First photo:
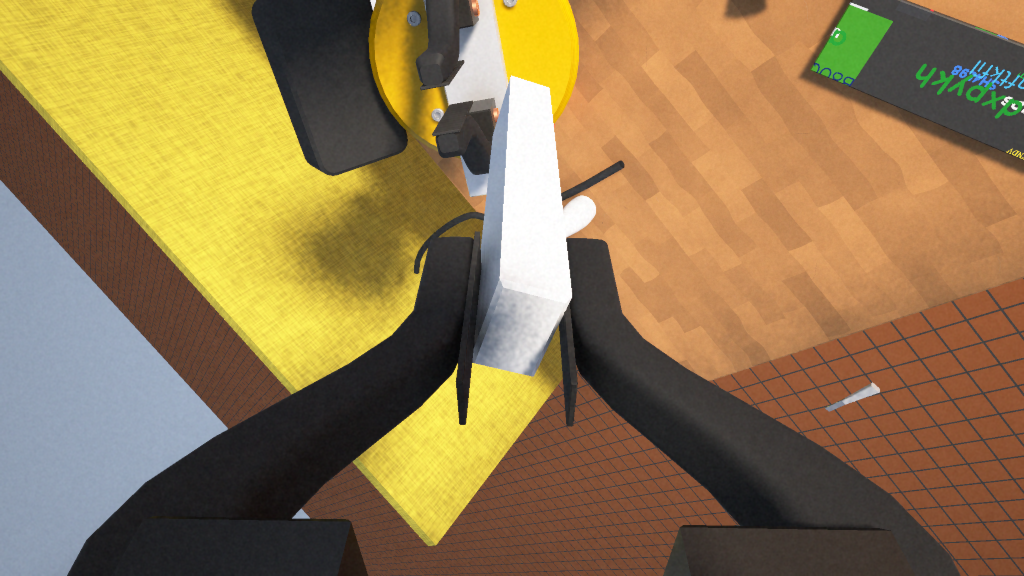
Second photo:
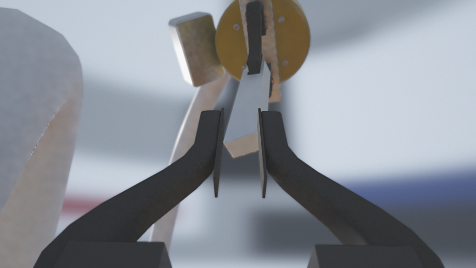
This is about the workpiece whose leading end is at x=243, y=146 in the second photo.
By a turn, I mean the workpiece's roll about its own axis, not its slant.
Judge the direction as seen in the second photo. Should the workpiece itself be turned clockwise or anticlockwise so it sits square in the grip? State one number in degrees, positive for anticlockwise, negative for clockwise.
-17.0
